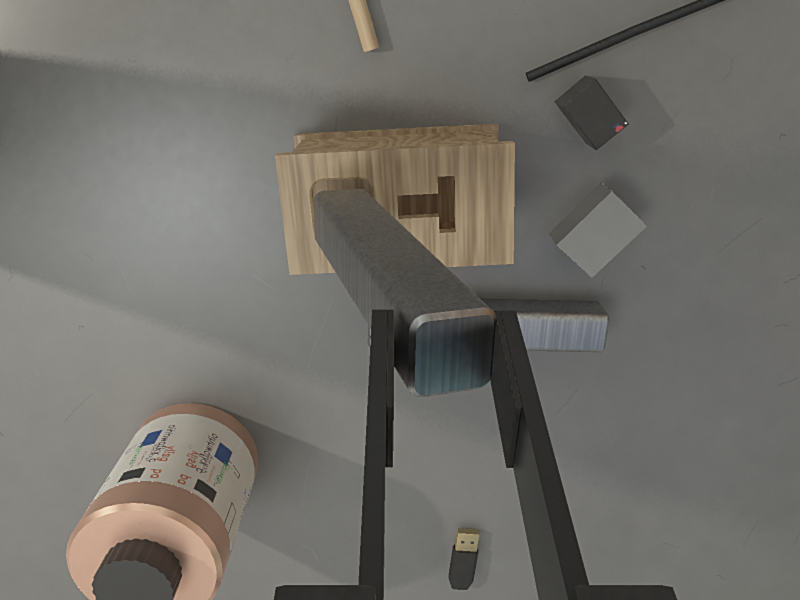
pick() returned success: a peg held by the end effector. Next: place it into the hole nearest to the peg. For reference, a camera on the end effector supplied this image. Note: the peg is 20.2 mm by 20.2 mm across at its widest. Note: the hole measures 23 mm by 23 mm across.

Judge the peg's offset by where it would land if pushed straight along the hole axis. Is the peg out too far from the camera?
No

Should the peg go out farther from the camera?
Yes

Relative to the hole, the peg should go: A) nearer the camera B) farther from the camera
B

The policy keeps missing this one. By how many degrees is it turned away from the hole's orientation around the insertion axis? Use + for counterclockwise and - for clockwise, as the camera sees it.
-4°

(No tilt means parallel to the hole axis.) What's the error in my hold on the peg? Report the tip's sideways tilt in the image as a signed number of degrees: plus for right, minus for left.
-17°
